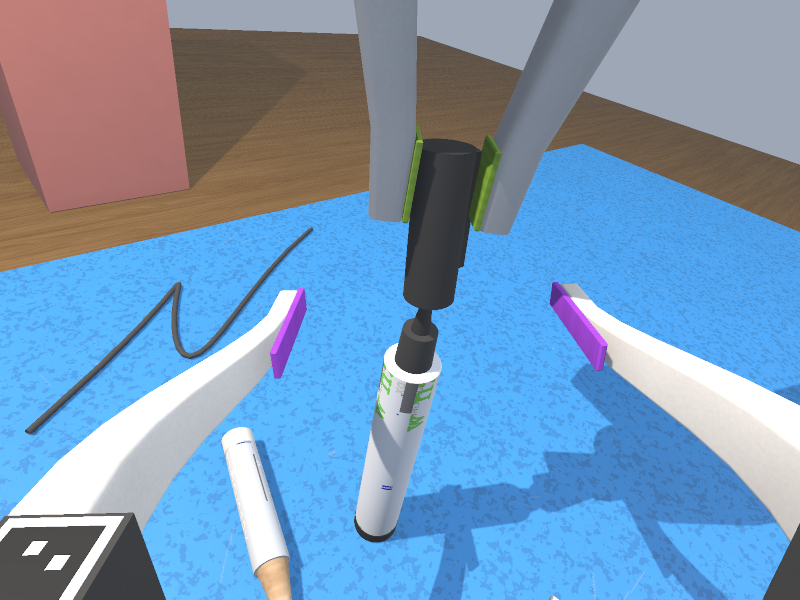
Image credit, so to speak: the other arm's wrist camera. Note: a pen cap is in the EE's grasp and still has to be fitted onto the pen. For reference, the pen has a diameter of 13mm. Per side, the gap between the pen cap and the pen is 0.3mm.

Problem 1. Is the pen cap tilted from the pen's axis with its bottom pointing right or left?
right
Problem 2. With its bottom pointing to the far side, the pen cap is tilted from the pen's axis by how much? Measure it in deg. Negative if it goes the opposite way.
-4
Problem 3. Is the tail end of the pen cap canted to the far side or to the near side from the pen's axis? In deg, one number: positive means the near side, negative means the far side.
-4
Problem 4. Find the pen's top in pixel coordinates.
(426, 306)
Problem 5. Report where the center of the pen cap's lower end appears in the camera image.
(428, 296)
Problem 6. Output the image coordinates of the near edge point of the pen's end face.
(425, 310)
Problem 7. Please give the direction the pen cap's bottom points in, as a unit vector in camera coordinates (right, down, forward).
[-0.07, 0.84, 0.53]
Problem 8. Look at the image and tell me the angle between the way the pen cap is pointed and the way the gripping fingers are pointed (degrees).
7°
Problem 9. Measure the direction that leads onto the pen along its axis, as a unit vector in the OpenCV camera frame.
[-0.15, 0.78, 0.60]
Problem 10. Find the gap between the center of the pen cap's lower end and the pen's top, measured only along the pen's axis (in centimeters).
0.4 cm
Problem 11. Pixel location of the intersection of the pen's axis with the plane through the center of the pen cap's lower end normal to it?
(428, 297)
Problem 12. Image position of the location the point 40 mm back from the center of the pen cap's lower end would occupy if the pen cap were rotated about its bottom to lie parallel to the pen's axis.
(457, 171)
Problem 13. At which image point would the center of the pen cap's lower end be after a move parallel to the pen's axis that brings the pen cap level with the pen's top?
(426, 306)
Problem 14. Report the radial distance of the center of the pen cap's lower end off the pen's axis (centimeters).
0.0 cm
